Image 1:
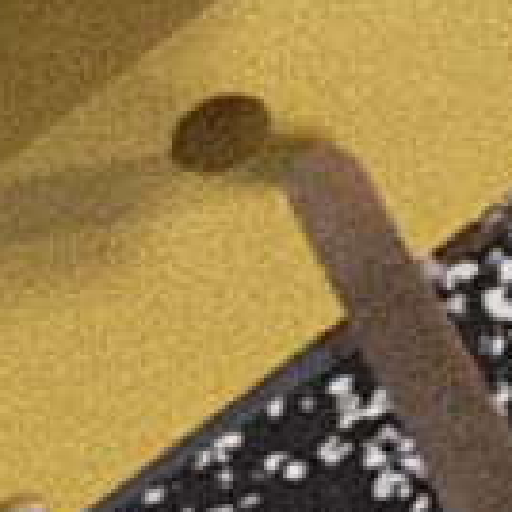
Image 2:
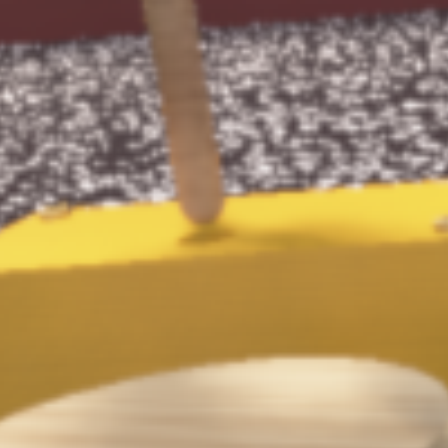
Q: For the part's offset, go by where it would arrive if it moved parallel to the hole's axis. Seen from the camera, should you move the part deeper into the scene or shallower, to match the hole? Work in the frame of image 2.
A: Shallower
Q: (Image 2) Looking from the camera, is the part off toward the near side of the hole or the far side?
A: Far side
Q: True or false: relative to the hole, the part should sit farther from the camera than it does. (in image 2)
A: False
